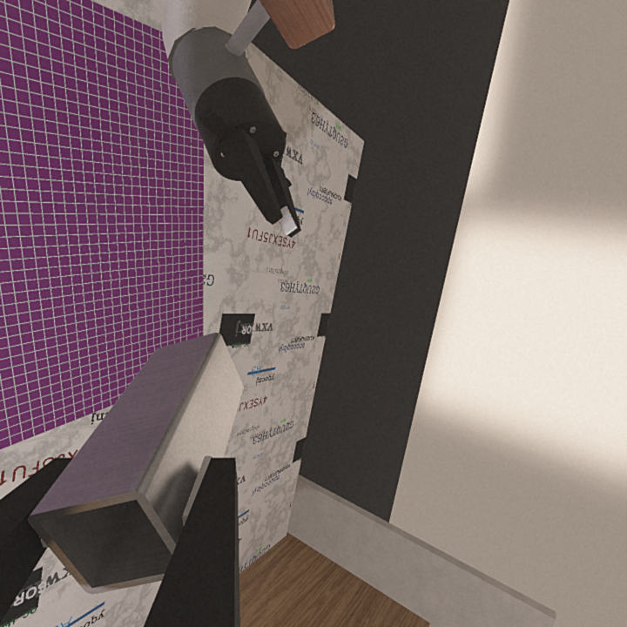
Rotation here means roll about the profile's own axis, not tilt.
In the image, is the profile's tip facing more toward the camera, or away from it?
Away
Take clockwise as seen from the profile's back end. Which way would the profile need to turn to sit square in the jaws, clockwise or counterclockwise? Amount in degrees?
16° clockwise
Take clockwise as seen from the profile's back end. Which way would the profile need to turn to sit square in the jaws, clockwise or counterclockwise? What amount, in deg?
16° clockwise
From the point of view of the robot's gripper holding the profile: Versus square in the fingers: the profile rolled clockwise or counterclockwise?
Counterclockwise
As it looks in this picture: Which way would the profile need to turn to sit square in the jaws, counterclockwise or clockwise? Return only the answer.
Clockwise
